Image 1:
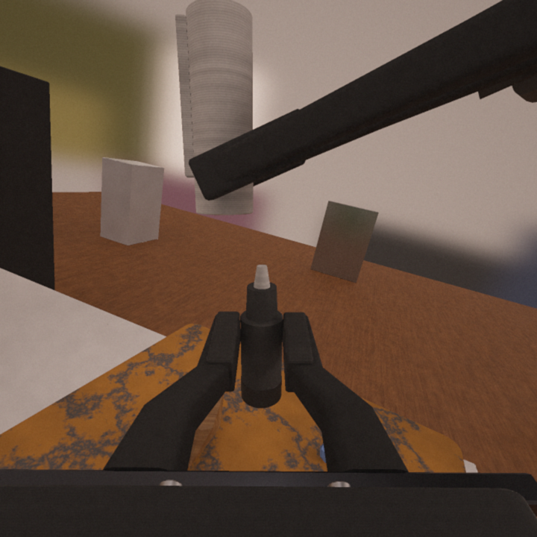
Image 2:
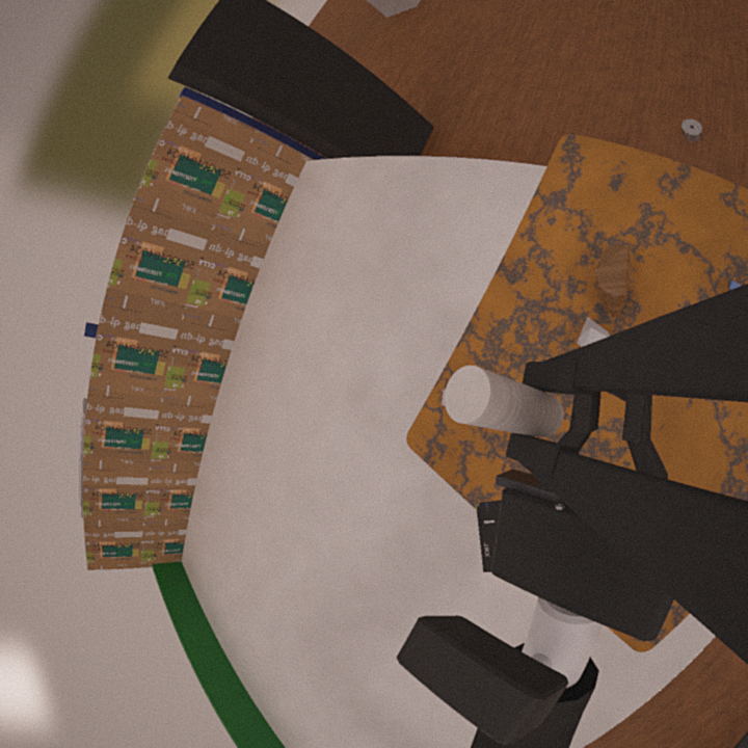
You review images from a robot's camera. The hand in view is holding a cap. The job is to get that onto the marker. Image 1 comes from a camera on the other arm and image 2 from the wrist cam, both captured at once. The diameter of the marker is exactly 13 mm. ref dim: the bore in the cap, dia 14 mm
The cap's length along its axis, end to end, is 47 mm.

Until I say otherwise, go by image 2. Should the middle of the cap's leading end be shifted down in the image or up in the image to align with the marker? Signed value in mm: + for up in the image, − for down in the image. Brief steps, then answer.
Leading end at (544, 415), marker at (598, 364)
Gap along the axis ≈ 23.0 mm
Pushed straight on, it lands at (568, 420)
Its miss has a component of 63.6 px down in the image
Scale that way ≈ 2.42 px/mm
Offset = 63.6 / 2.42 = 26.3 mm
So: 26.3

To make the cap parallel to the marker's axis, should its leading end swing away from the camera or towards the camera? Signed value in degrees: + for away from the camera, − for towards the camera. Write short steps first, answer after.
If it were straight, the cap would be seen about 28° from end-on
It's seen about 28° from end-on
Its back end leans 28 - 28 = 0°
So: 0

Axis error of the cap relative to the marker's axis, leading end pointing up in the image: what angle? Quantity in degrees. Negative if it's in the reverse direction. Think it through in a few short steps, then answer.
Leading end at (544, 415)
30 mm back along its center line: (501, 403)
If it were straight, that would be at (500, 406)
The difference has a component of 2.9 px up in the image
At about 3.24 px/mm, that's 2.9 / 3.24 = 0.9 mm
Its back end leans asin(0.9 / 30) = 2° that way, so its leading end points down in the image
So: -2

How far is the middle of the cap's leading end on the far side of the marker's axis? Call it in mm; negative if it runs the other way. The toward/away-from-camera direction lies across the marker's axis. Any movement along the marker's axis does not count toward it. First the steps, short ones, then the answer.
Image 2: leading end at (544, 415), marker at (598, 364)
Image 1: leading end at (225, 212), marker at (262, 265)
Let g be the gap along the axis, d the offset away from image 2's camera, and s the offset downward in image 2
s ≈ 26.3 mm
In image 2 it looks 7.3 mm out along the axis: 0.39 g + 0.9 d - 0.2 s = 7.3
In image 1 it looks 15.2 mm out along the axis: 0.96 g + 0.07 d - 0.27 s = 15.2
Solving: g = 22.9 mm, d = 4.0 mm
So: 4.0
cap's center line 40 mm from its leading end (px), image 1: (220, 51)
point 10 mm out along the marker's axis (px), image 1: (262, 240)
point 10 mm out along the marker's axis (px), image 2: (590, 359)
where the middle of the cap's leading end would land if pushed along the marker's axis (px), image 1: (227, 288)
